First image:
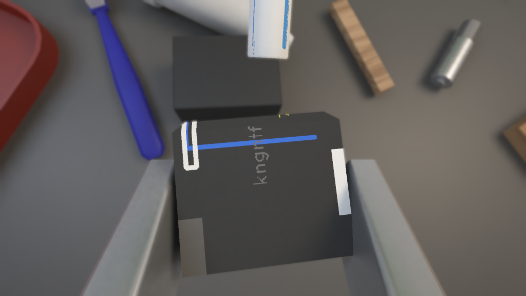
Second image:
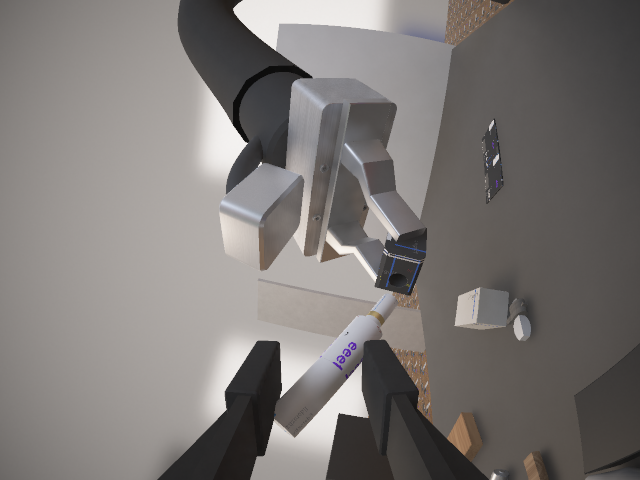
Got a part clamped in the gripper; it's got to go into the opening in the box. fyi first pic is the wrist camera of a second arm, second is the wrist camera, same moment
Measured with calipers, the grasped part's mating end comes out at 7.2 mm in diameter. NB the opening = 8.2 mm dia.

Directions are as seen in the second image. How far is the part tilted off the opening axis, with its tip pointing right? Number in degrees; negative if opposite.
23
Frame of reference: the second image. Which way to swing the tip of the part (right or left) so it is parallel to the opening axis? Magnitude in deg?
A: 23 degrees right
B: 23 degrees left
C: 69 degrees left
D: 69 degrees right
B
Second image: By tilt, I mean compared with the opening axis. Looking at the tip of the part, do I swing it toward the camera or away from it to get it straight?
Away
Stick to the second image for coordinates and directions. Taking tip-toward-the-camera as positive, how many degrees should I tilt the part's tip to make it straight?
-4 degrees
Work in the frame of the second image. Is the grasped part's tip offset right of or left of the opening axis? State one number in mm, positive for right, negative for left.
-1.7
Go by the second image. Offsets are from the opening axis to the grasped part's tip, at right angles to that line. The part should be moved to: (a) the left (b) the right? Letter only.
b
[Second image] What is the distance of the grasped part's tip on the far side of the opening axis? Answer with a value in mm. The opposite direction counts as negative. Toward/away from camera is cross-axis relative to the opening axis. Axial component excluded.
0.3
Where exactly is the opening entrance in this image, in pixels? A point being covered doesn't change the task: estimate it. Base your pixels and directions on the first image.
(270, 124)
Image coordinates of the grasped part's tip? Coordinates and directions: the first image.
(267, 58)
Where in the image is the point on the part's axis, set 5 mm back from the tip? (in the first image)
(269, 28)
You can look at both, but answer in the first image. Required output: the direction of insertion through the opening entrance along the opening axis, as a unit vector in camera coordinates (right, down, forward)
[0.10, 0.99, -0.10]
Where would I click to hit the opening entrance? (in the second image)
(398, 280)
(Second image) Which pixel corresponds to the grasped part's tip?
(390, 299)
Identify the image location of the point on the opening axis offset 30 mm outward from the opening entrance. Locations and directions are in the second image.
(387, 335)
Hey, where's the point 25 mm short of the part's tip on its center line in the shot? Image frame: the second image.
(355, 343)
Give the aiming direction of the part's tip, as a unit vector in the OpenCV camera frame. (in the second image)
[0.64, -0.54, 0.55]
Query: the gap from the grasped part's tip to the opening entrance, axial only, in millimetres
11.7
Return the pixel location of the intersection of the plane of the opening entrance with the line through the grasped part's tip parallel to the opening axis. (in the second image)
(394, 280)
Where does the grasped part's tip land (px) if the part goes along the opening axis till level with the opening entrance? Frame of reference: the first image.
(274, 122)
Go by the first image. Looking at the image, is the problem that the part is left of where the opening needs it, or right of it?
It's right of it.
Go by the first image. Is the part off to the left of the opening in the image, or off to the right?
It's off to the right.
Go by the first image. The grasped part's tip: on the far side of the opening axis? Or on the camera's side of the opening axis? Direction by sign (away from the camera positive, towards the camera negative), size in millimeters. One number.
-1.5
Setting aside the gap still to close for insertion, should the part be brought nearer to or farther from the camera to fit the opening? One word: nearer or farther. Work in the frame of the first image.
farther
